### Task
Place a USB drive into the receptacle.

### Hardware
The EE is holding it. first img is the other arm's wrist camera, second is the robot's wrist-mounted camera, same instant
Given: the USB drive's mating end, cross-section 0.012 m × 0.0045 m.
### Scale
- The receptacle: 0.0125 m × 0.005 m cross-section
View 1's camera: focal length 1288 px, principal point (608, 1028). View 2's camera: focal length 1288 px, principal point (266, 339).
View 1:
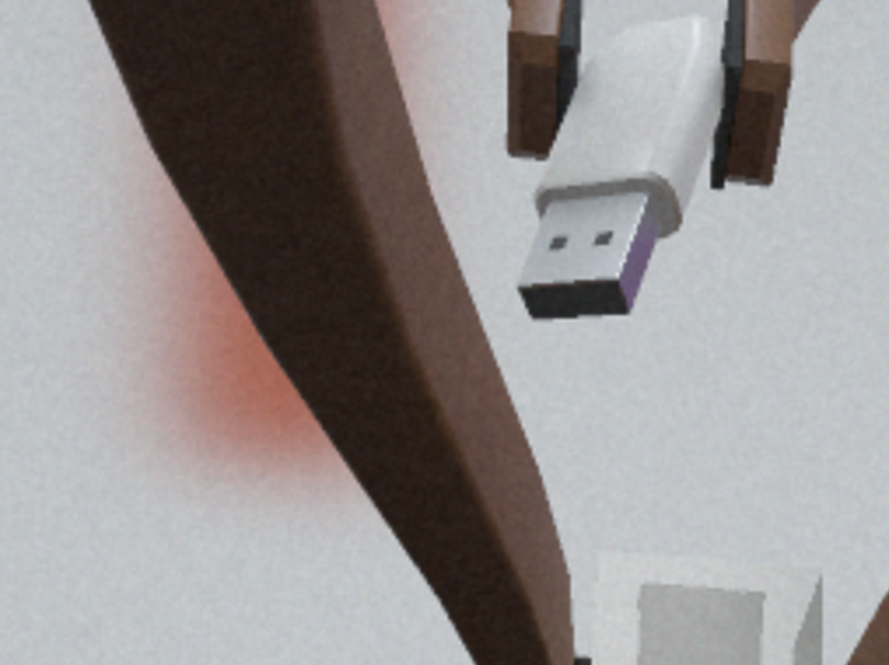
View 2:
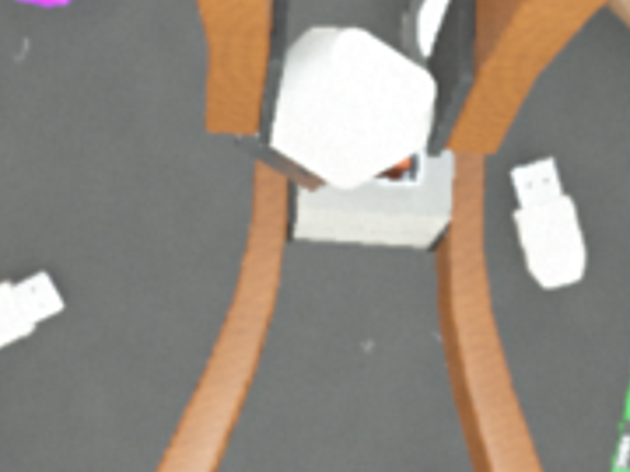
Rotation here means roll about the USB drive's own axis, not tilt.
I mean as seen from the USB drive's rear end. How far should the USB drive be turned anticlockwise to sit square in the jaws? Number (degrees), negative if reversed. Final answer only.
24.4
